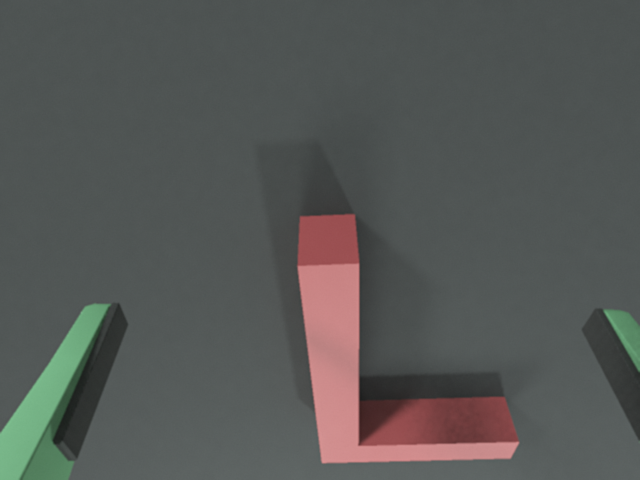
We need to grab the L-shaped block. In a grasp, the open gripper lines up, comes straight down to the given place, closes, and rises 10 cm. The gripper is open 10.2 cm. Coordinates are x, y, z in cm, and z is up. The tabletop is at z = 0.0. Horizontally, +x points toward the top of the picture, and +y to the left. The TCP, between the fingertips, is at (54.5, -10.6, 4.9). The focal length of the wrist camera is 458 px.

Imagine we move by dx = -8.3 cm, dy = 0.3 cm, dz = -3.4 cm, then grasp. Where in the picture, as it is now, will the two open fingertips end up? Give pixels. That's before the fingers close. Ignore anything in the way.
(205, 377) and (462, 379)

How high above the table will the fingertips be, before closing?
1.6 cm

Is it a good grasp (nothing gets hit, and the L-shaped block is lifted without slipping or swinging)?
Yes.
